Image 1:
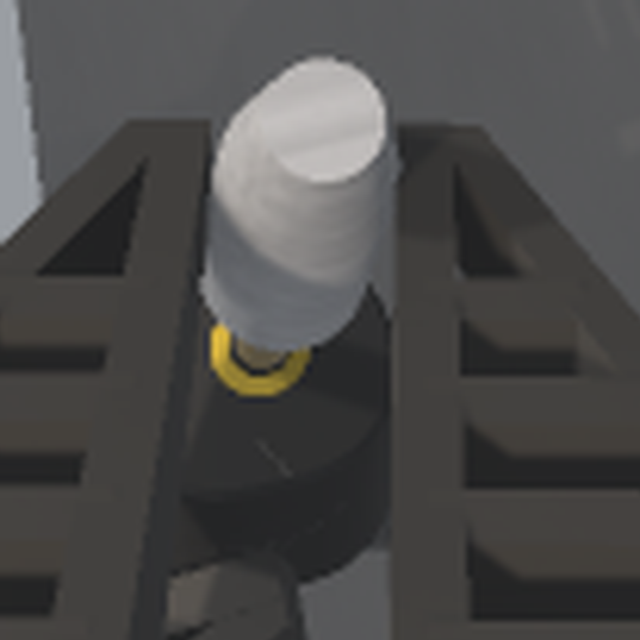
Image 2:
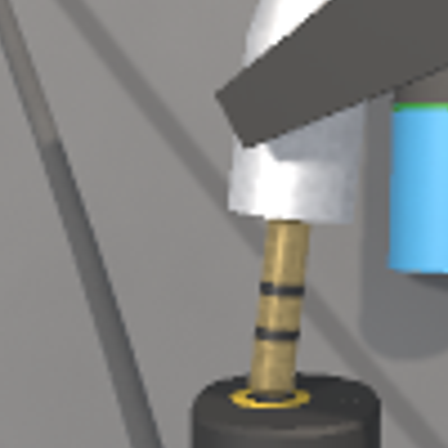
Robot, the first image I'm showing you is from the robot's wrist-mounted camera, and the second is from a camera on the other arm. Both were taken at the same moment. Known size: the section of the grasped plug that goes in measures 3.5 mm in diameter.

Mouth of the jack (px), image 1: [260, 345]
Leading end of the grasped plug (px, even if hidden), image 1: [260, 342]
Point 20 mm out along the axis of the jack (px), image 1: [251, 201]
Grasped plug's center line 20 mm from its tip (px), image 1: [294, 224]
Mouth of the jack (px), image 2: [270, 397]
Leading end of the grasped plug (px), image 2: [270, 393]
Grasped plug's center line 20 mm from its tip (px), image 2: [298, 139]
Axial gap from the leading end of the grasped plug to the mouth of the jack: 0.3 mm
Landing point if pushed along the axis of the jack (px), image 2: [270, 397]
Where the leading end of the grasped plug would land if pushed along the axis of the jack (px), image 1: [260, 344]
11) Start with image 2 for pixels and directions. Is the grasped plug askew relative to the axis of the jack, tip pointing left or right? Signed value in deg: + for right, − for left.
-5.9
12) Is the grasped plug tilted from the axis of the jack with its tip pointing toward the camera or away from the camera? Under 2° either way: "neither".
Toward
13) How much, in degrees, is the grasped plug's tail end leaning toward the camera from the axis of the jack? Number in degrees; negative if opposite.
-5.7
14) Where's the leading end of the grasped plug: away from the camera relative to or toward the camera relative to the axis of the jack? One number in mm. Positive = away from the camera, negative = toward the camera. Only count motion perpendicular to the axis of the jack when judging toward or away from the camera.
0.0
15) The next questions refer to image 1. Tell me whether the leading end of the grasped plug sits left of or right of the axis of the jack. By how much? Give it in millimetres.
0.0 mm
